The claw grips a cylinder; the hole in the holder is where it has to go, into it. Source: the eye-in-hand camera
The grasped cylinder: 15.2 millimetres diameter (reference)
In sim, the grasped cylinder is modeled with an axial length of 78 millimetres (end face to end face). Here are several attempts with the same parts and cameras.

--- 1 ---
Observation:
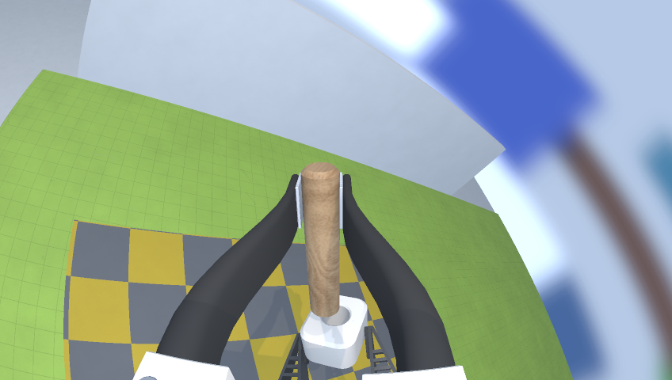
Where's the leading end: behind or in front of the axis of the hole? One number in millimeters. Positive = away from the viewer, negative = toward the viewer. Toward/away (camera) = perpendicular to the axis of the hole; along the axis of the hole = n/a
-2.5

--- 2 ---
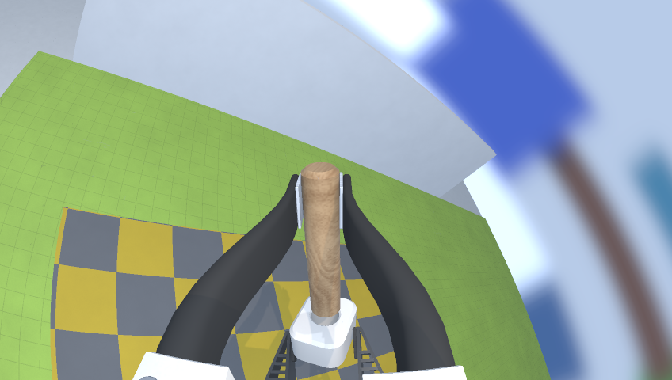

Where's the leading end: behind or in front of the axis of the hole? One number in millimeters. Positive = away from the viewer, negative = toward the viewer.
-4.4

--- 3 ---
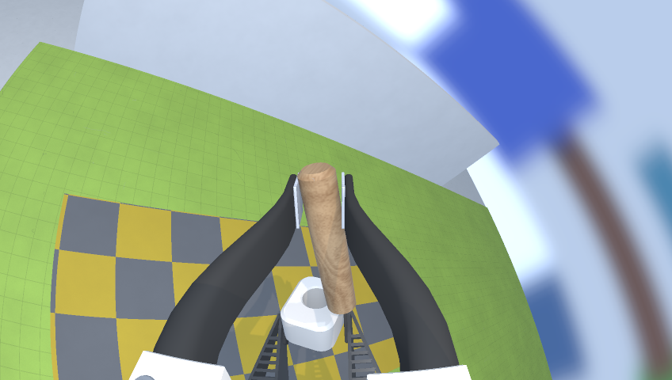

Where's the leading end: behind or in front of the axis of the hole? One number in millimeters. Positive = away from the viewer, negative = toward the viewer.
-9.6

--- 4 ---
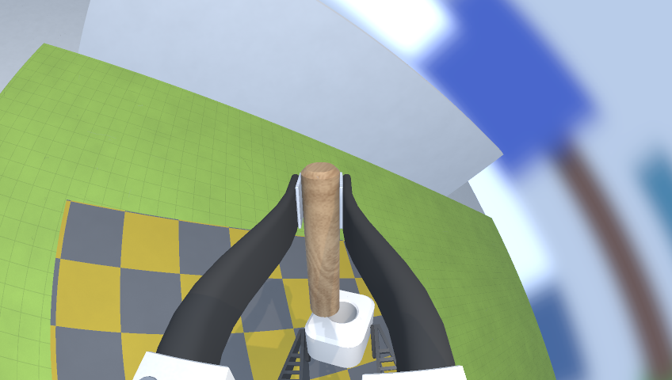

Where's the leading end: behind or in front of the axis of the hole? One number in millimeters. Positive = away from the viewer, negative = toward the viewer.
+0.6

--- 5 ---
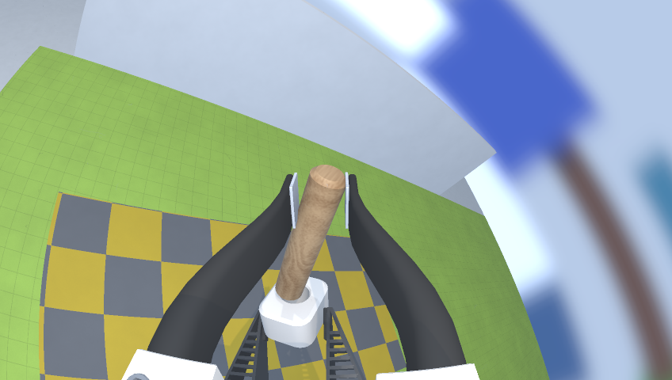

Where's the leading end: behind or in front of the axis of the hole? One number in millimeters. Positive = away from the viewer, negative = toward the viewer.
-0.4

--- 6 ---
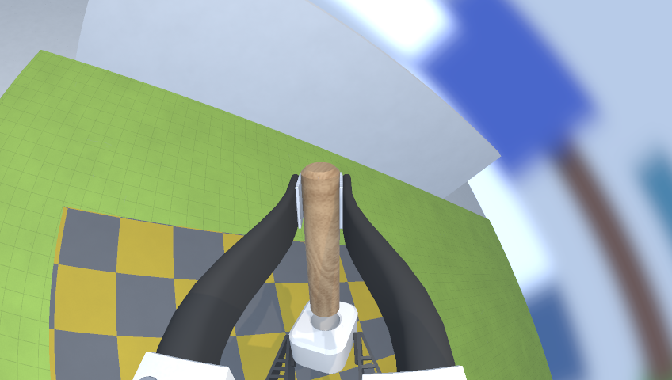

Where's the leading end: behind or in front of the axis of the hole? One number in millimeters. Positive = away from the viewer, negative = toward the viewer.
0.0

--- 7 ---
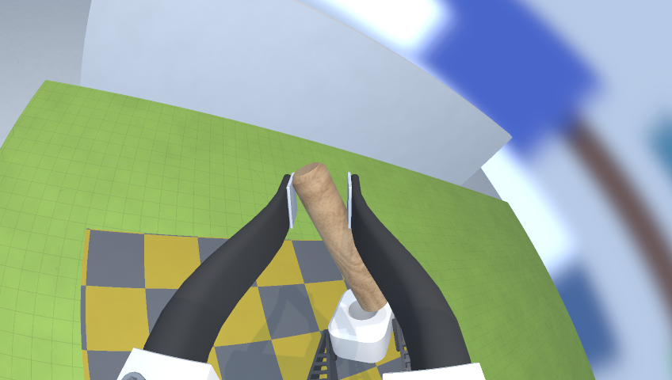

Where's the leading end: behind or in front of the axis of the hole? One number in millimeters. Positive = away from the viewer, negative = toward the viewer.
-4.5

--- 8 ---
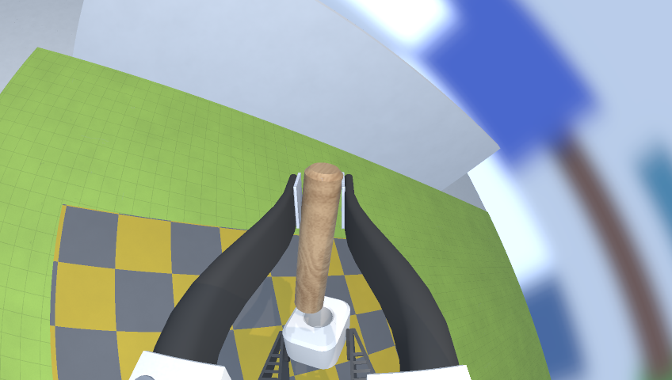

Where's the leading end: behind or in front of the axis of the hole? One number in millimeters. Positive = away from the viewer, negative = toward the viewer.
-0.1
